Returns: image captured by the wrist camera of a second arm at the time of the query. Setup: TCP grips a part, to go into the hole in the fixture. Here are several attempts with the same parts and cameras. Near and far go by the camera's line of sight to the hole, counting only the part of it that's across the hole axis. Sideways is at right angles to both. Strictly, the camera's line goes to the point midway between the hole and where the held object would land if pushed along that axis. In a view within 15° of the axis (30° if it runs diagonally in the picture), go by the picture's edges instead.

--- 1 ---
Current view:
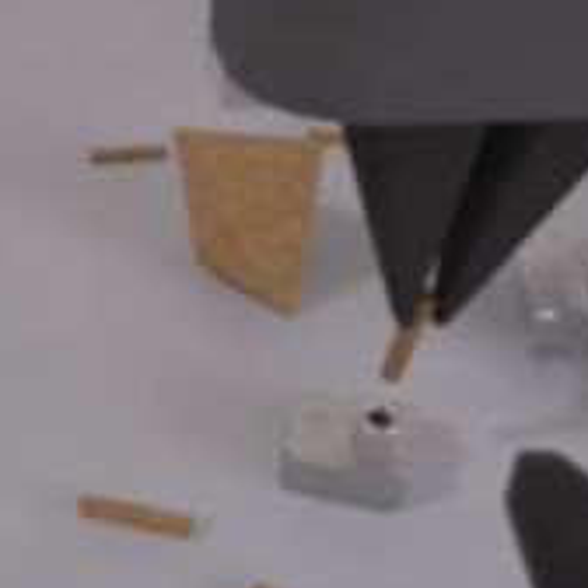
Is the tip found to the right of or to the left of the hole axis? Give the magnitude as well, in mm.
1.2 mm left
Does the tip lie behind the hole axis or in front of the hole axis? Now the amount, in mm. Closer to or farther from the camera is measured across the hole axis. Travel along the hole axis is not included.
0.8 mm in front
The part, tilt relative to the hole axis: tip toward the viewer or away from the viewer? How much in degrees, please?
3° away
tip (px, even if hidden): (390, 374)

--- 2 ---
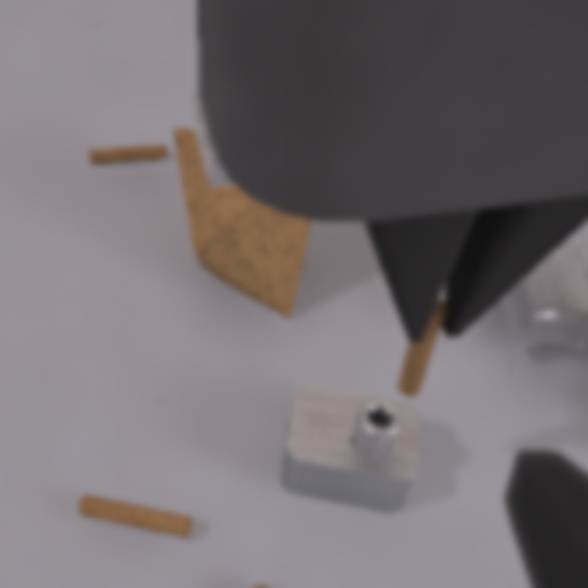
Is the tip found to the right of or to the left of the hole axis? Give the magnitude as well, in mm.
4.8 mm right
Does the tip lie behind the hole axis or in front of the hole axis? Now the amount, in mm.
2.8 mm in front
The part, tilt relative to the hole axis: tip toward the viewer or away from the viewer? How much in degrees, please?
3° away
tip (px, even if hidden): (409, 388)

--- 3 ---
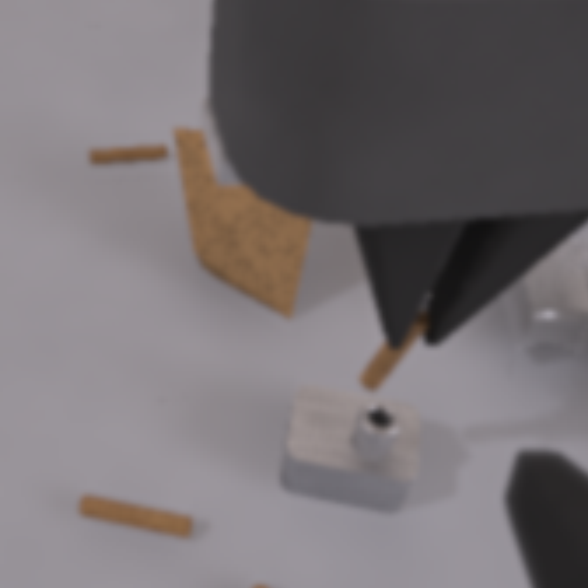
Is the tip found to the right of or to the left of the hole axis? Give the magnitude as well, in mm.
6.0 mm left
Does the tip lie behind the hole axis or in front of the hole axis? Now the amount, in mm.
0.6 mm behind
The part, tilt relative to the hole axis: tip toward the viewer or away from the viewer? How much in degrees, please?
5° away
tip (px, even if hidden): (369, 382)

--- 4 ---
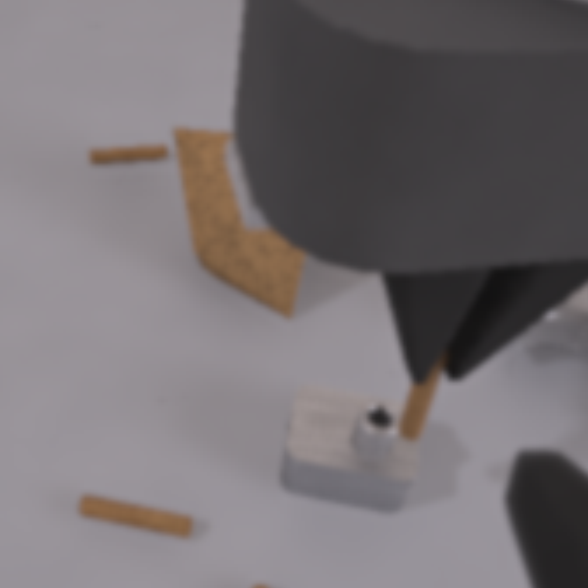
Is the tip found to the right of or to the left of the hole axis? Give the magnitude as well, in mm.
9.0 mm right
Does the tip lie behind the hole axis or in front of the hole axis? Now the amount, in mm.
8.0 mm in front
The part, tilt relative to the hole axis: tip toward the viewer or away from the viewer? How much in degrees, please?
2° toward
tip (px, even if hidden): (409, 432)

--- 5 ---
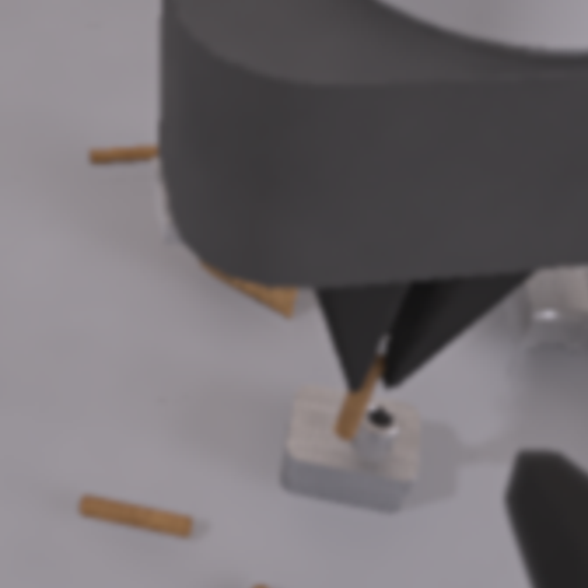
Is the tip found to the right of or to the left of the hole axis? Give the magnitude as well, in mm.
8.4 mm left
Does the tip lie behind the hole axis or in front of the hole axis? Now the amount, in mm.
10.1 mm in front
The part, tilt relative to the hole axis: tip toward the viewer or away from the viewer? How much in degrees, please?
0°
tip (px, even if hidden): (344, 432)

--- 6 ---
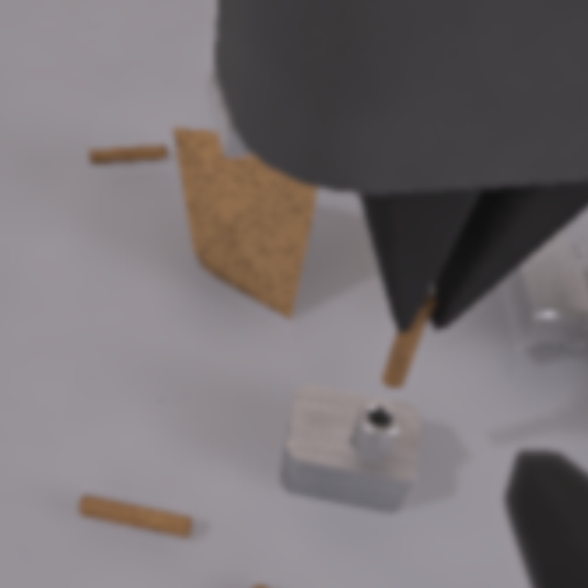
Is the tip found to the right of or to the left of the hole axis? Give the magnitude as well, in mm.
0.0 mm
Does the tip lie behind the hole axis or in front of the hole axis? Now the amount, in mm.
0.0 mm
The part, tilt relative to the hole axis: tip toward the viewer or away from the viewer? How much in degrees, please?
0°
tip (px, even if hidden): (392, 381)

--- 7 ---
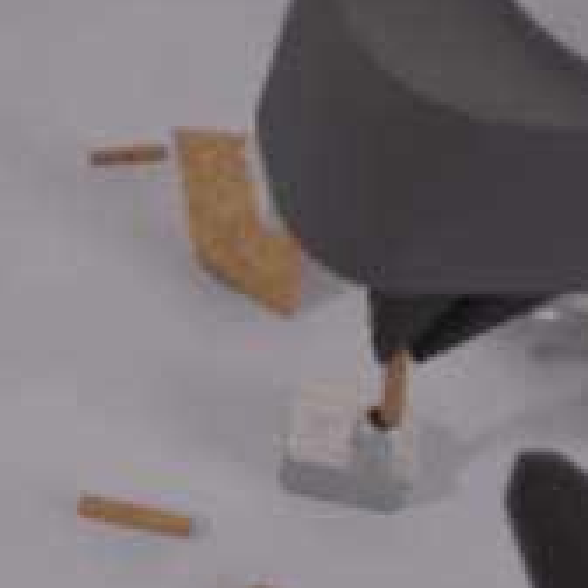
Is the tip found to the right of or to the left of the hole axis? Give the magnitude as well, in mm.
3.5 mm right
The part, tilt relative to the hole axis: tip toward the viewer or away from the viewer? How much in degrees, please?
4° toward
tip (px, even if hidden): (393, 417)

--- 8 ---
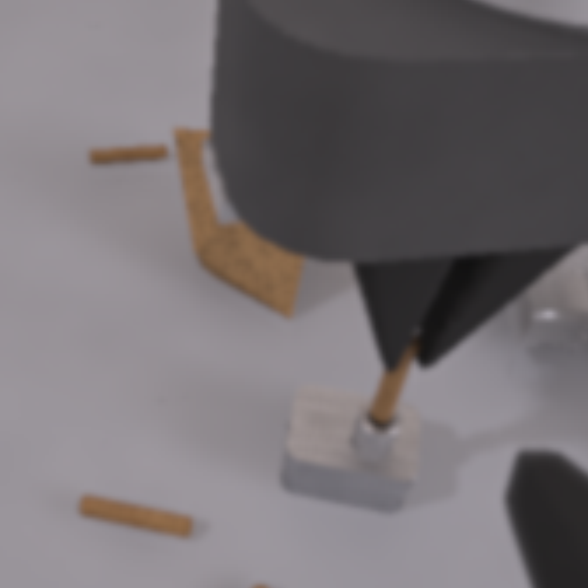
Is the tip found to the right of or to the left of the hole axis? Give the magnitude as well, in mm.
0.2 mm left
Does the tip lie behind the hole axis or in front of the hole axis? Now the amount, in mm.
0.2 mm behind
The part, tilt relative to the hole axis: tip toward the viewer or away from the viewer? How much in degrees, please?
0°
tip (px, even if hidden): (380, 414)
